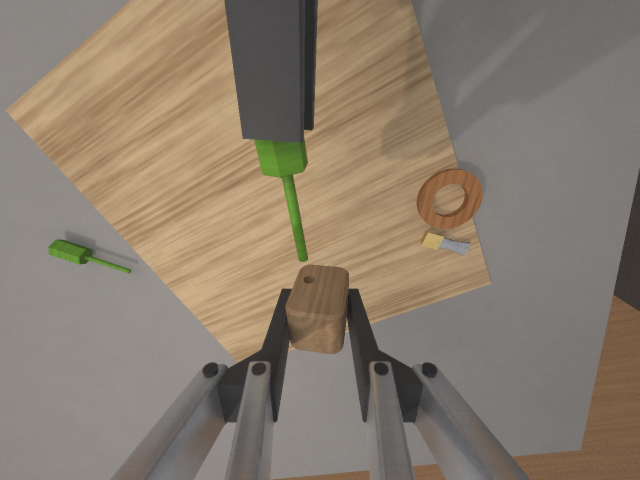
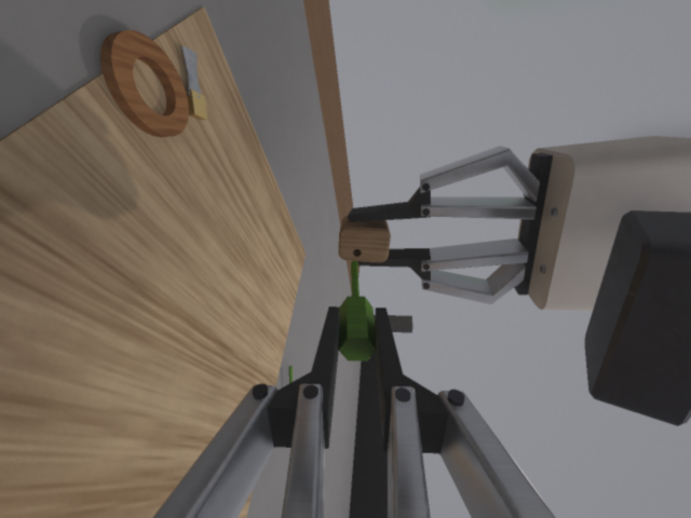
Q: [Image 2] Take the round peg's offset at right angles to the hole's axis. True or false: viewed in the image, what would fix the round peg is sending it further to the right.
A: True
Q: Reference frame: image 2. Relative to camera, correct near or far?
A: Near
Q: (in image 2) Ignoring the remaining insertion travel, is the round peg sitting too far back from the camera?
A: Yes.
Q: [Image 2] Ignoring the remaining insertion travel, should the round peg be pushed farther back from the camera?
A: No.
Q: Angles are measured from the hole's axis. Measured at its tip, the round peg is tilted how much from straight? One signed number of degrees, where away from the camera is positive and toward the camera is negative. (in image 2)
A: -5°
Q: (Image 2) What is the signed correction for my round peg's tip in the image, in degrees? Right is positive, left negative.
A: 2°
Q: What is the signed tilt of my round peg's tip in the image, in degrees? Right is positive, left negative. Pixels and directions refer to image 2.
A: -2°
